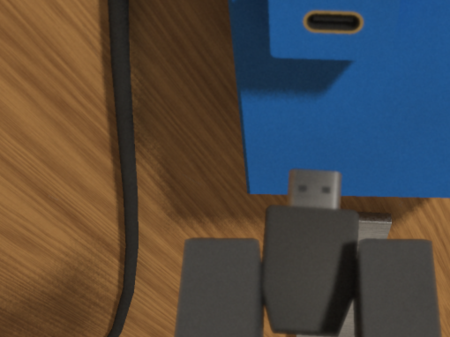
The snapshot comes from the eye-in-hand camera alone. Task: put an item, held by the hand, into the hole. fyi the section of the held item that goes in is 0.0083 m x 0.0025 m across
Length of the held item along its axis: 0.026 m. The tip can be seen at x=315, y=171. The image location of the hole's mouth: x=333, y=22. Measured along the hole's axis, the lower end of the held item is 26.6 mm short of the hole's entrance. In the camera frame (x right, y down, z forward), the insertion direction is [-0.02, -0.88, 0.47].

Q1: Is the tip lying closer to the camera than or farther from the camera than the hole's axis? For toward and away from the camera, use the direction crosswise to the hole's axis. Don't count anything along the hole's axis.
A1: Farther

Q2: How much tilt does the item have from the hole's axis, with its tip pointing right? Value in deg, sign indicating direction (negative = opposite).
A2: 4

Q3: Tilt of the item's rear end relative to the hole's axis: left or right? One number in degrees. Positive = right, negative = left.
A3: -4

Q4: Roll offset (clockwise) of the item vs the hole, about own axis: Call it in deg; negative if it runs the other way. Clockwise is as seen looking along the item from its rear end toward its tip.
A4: -1

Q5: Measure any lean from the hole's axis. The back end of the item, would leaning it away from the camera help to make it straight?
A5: No

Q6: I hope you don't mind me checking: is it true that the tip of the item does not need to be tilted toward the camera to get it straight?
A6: Yes

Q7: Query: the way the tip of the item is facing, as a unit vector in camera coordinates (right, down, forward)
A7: [0.06, -0.98, 0.17]

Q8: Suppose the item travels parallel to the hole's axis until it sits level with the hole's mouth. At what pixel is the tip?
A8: x=315, y=53

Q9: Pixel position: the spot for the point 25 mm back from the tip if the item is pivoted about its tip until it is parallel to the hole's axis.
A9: x=316, y=313
